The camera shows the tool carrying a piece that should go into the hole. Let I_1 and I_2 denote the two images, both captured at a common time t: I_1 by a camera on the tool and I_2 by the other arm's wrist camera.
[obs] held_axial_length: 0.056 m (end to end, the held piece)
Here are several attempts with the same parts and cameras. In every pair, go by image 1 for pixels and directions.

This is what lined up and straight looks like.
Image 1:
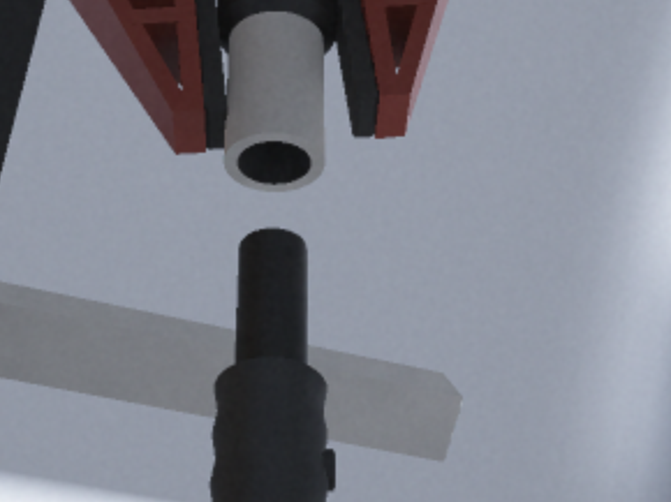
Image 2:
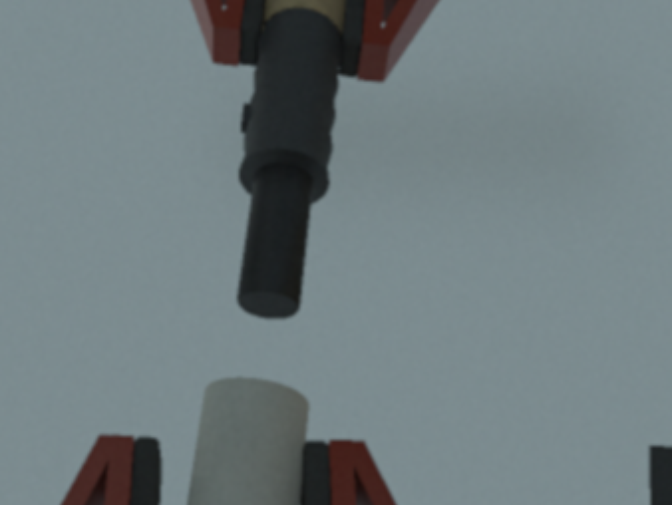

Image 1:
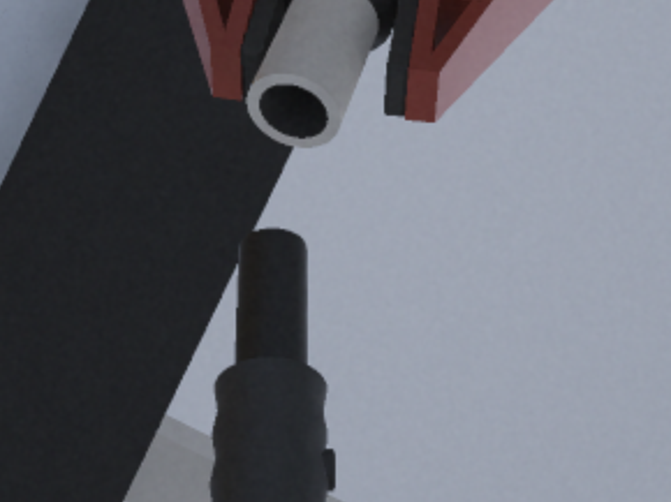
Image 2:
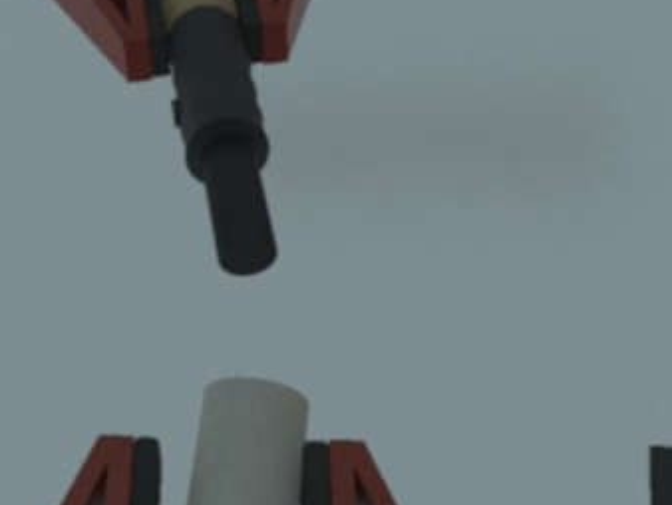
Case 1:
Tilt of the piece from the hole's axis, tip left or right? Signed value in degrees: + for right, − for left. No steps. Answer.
-18
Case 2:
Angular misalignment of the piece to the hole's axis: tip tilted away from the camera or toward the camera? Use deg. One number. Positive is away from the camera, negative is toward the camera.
-4
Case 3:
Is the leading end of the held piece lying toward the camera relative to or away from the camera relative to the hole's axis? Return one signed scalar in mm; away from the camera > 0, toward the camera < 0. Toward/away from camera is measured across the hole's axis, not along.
1.7
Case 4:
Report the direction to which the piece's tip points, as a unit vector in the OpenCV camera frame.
[0.00, -0.77, 0.64]

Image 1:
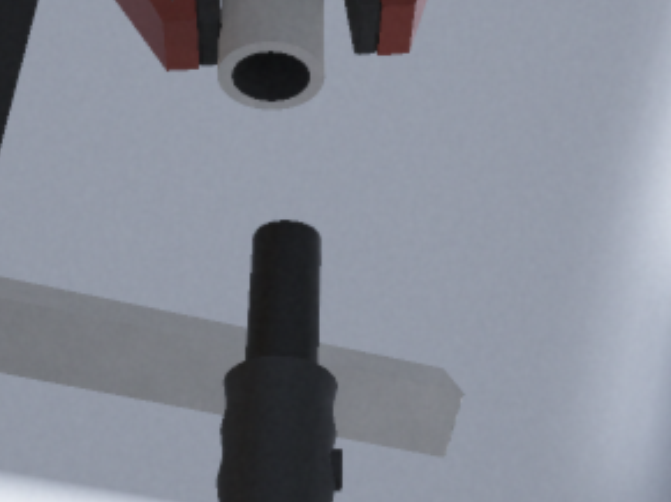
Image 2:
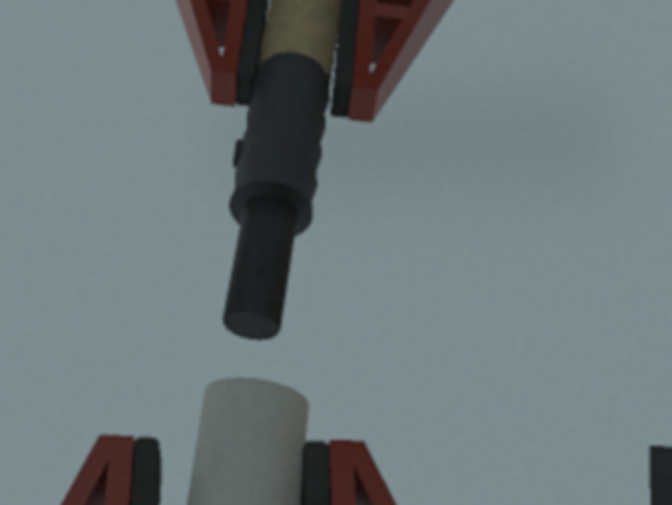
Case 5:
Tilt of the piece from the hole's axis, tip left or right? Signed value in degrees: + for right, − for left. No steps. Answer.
2
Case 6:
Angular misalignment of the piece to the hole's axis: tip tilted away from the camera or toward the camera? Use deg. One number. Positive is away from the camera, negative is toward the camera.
-3
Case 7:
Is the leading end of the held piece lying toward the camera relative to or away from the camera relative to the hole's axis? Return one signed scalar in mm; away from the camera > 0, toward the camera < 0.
10.1
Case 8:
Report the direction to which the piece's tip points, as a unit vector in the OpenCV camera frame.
[0.03, -0.80, 0.60]

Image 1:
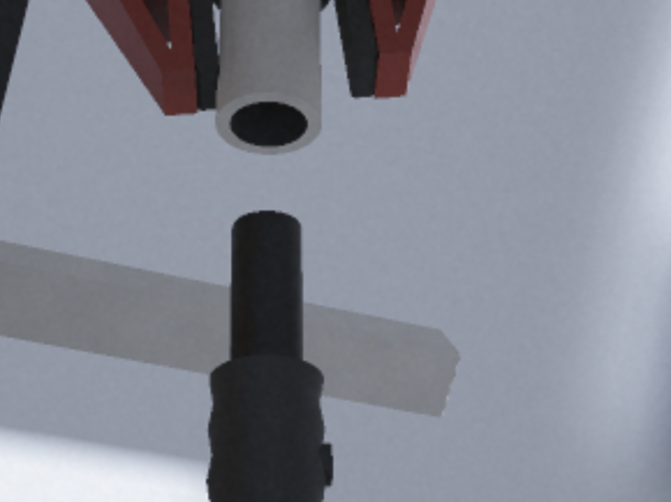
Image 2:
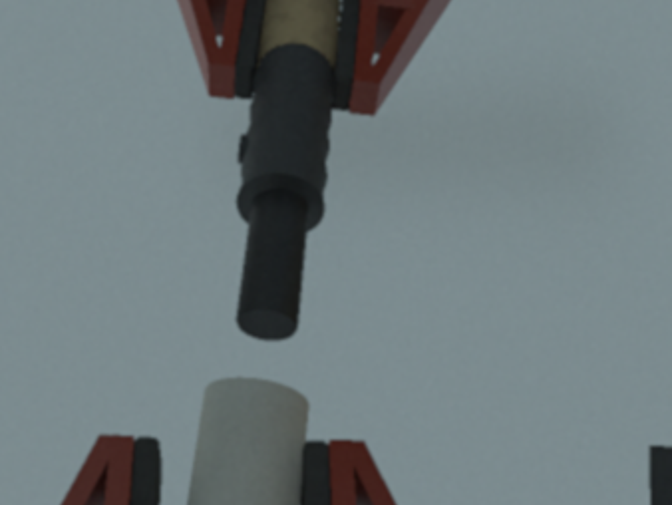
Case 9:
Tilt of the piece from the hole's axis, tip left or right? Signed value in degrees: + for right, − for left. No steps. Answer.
-1
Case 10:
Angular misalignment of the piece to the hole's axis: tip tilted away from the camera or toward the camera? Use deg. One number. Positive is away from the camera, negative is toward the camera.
-5
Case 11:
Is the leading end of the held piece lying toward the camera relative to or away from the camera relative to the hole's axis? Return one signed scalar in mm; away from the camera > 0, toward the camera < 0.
3.6
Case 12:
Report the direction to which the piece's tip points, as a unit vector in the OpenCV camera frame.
[-0.01, -0.84, 0.54]
